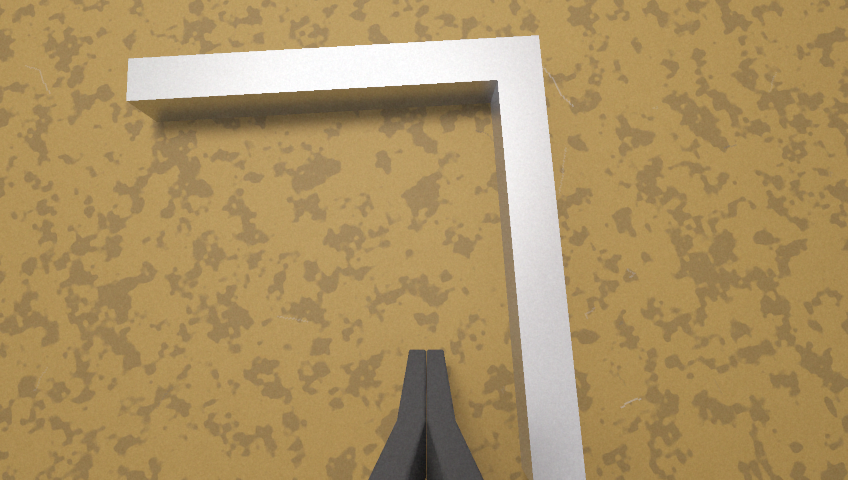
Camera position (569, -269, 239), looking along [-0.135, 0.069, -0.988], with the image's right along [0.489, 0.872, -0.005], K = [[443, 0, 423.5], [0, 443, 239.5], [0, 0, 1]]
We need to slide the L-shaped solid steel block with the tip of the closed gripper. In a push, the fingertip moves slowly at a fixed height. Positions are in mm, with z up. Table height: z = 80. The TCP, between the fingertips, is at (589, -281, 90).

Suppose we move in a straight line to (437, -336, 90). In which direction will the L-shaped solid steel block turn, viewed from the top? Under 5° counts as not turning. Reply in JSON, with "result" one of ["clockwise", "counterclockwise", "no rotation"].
{"result": "no rotation"}

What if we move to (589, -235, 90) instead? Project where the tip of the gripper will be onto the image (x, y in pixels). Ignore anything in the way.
(546, 308)

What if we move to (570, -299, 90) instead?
(348, 354)

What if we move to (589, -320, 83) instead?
(323, 434)

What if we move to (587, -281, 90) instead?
(424, 374)

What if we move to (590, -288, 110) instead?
(406, 408)
